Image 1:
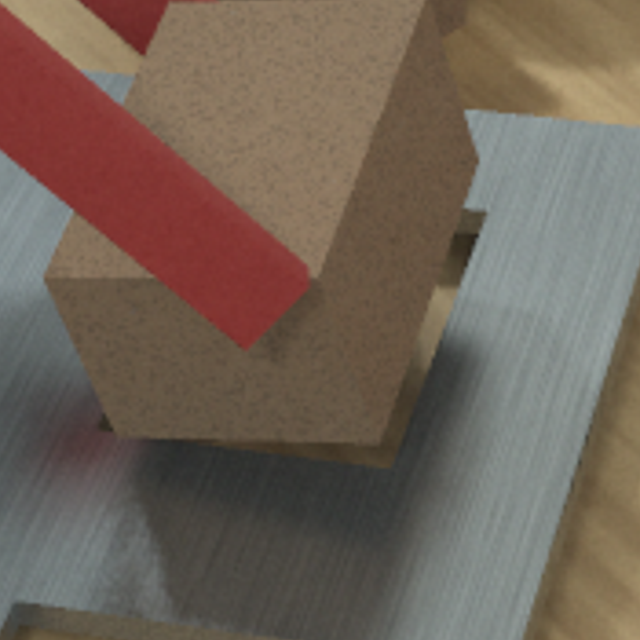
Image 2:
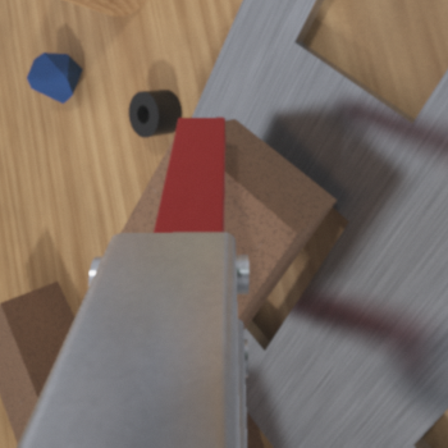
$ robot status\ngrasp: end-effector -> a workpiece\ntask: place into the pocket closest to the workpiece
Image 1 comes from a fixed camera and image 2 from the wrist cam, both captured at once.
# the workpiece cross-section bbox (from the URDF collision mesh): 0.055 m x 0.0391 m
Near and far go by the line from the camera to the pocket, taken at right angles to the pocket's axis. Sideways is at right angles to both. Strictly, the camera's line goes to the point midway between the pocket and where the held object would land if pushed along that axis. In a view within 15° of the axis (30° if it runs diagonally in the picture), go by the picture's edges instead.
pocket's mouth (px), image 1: (298,316)
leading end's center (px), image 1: (302,296)
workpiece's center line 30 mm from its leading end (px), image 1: (241,139)
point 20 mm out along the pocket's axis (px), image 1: (288,207)
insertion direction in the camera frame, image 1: [0.07, 0.74, 0.67]
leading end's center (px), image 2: (238,225)
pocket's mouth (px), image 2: (256,241)
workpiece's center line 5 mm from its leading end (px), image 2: (231,230)
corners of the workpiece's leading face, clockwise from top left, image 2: (235,118), (337,200), (242,332), (158,247)
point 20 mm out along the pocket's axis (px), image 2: (216,261)
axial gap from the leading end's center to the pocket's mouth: 11 mm
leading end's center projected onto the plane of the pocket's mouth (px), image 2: (259,217)
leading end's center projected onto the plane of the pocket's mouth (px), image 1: (307,353)
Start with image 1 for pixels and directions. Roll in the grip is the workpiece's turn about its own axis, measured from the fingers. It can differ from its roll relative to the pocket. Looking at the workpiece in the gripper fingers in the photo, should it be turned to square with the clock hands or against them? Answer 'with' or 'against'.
against
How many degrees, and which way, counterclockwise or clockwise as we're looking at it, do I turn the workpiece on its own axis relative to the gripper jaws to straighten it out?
23 degrees counterclockwise
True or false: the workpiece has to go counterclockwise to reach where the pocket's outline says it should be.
True.
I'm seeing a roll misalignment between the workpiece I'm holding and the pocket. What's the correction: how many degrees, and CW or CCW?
2° CCW
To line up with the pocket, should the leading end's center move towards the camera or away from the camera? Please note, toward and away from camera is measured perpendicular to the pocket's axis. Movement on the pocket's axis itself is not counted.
away
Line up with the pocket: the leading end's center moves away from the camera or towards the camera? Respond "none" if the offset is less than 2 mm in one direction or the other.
away
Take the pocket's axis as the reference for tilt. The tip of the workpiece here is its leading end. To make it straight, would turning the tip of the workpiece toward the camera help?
Yes
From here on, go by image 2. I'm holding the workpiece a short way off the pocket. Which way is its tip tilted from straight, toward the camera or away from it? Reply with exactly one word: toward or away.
away
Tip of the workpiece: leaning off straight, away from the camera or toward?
Away
